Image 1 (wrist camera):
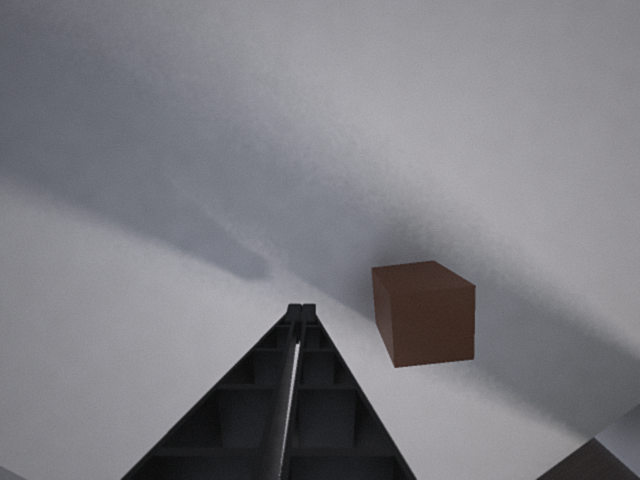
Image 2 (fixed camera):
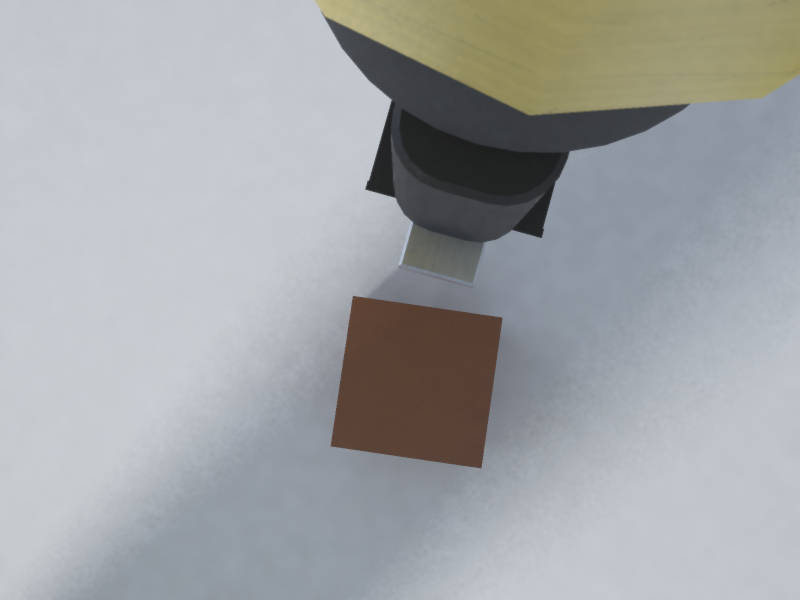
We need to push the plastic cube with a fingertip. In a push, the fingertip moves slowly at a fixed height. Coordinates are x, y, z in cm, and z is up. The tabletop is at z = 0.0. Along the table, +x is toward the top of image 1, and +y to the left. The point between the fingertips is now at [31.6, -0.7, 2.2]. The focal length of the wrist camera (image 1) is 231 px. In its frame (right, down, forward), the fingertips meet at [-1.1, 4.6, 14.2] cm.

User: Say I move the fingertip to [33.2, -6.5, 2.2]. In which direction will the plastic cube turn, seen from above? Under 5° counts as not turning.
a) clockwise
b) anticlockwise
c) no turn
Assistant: a

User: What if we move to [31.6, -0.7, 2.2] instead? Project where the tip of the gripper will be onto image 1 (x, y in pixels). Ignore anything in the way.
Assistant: [302, 314]

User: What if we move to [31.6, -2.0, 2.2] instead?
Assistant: [323, 313]

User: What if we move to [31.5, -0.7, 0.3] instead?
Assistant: [304, 300]

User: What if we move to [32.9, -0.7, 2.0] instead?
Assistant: [302, 293]
